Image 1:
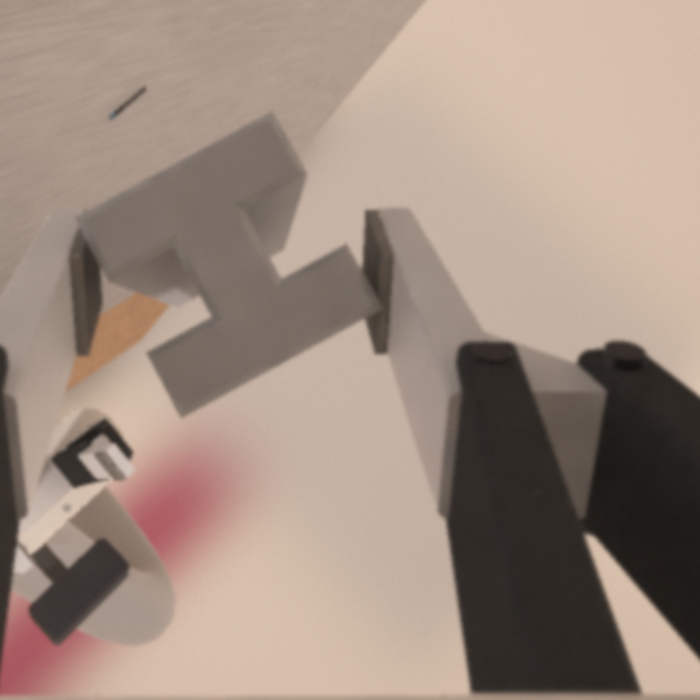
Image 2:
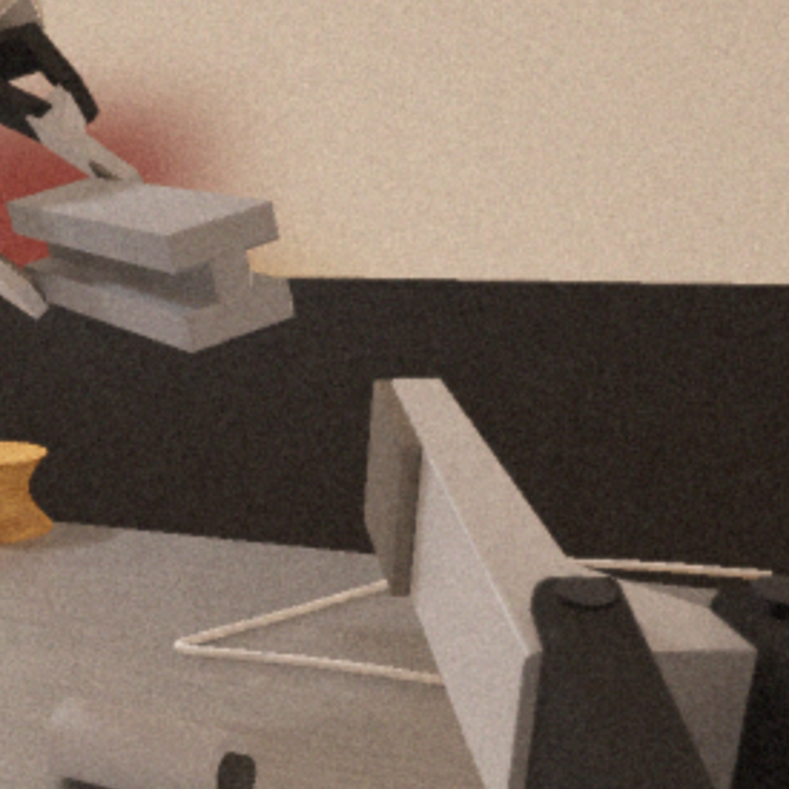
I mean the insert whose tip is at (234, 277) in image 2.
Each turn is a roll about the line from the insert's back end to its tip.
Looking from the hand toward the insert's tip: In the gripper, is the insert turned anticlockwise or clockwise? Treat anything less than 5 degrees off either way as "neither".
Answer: Anticlockwise

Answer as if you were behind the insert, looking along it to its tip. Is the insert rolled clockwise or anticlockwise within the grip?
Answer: Anticlockwise
